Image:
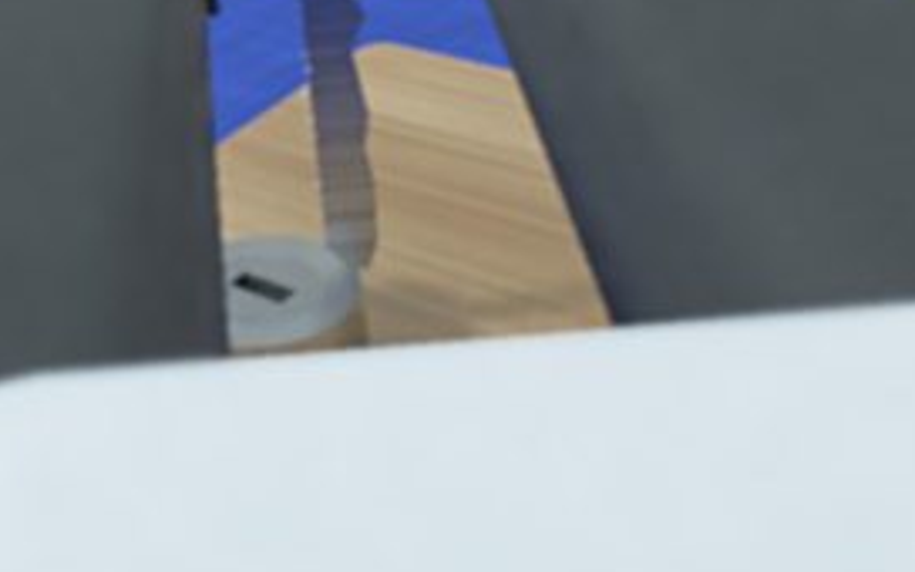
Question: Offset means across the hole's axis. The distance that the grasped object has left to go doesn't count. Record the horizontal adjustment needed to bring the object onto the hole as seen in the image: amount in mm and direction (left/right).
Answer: 10 mm left
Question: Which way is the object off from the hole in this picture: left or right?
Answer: right
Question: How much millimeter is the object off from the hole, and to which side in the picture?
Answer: 10 mm to the right
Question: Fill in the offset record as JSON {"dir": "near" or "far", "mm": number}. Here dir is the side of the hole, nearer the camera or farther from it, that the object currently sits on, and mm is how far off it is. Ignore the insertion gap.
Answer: {"dir": "far", "mm": 2}
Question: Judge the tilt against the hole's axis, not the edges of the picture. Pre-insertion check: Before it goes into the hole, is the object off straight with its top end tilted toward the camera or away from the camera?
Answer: Its top end is tilted 4° toward the camera.
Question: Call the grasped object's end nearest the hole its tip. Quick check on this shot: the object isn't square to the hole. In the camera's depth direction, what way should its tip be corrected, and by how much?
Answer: Toward the camera, 4°
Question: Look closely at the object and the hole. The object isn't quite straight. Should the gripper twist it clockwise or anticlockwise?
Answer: clockwise
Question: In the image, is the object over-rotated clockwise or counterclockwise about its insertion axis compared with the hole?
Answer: counterclockwise
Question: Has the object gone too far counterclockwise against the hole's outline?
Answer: Yes
